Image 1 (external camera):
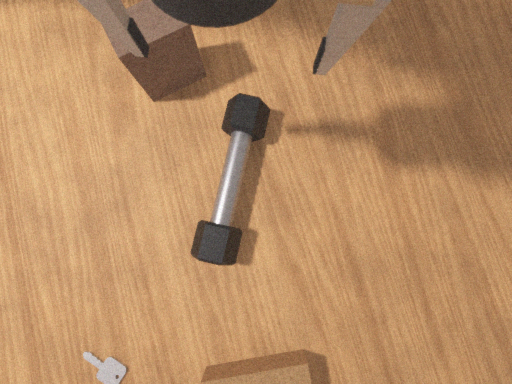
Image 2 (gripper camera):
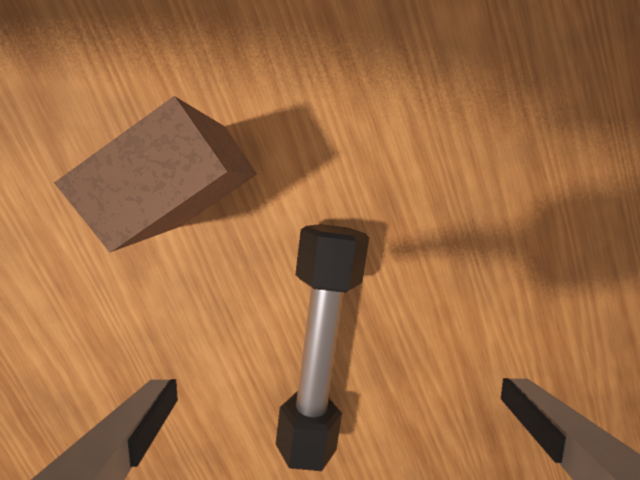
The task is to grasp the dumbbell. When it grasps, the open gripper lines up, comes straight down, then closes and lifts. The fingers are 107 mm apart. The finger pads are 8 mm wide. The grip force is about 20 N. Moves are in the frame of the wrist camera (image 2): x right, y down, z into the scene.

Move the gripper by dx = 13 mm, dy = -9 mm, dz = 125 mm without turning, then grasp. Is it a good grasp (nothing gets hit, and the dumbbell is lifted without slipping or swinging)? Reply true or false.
false
